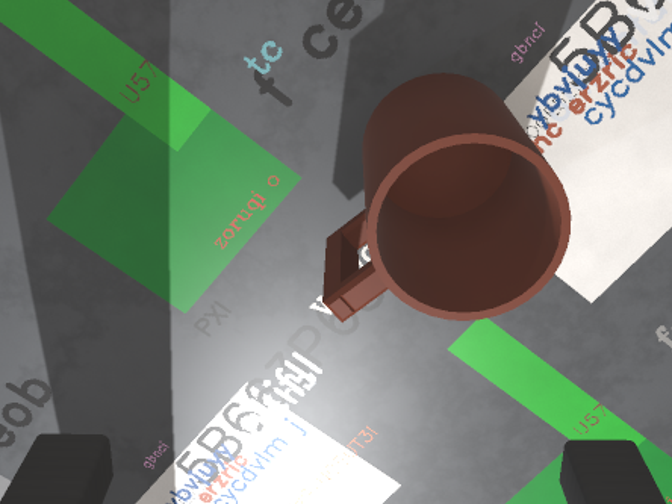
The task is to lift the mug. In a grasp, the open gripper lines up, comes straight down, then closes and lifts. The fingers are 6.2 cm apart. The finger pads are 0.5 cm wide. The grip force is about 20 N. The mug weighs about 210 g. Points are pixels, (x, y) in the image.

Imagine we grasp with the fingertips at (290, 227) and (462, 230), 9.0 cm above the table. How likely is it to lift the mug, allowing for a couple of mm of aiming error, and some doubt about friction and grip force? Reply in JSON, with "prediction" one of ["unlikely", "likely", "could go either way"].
{"prediction": "could go either way"}
